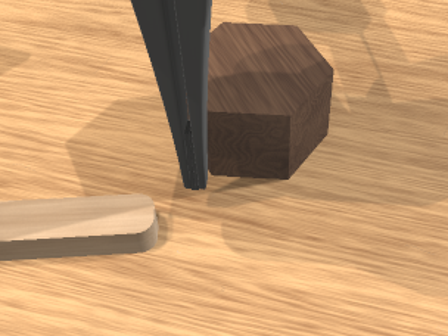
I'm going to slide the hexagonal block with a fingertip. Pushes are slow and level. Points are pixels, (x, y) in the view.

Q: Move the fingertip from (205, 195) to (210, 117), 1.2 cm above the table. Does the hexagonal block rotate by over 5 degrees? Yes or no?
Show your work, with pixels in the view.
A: In the view, it goes mostly up.
The center of mass is at (254, 99). Projected to the push's height, it's at (255, 110).
The push's line passes left of the center of mass.
Pushing up, left of the center of mass, turns it clockwise.
Answer: Yes
